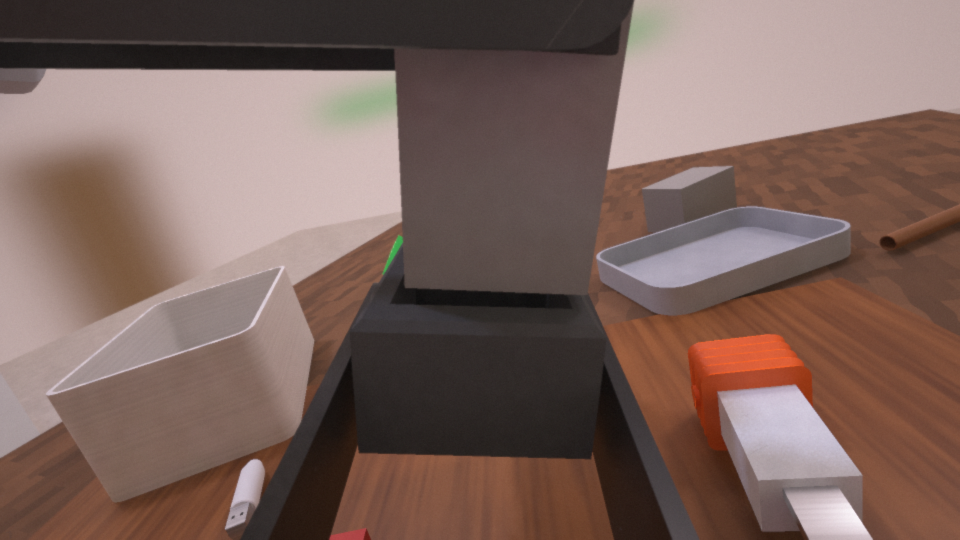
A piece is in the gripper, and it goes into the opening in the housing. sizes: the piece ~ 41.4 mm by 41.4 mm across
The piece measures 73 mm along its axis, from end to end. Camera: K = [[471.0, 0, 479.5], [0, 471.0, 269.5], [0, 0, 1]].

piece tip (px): (495, 252)
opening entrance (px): (481, 275)
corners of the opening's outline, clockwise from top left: (415, 250), (549, 254), (572, 308), (389, 304)
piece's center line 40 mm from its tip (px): (504, 93)
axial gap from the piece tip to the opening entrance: 6 mm
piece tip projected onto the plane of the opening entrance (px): (494, 275)
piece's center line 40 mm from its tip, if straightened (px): (501, 92)
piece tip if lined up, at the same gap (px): (482, 252)
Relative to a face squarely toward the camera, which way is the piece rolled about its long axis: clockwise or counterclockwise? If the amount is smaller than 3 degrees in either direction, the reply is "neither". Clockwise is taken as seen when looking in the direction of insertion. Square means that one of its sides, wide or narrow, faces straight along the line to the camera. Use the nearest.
neither
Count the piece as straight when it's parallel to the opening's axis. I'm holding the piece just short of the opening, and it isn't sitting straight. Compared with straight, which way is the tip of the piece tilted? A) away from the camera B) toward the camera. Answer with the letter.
A
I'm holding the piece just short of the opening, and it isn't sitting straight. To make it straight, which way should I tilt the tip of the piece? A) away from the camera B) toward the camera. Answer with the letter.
B
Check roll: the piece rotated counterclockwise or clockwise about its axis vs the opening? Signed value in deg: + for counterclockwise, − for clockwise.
-1
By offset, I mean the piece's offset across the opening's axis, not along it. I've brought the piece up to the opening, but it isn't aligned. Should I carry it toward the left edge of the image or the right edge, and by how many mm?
The left edge, 3 mm
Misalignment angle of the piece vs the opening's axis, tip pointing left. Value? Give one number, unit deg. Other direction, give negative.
1
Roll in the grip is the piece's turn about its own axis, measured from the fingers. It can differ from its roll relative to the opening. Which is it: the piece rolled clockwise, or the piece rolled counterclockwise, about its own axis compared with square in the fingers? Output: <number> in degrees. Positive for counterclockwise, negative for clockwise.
-15
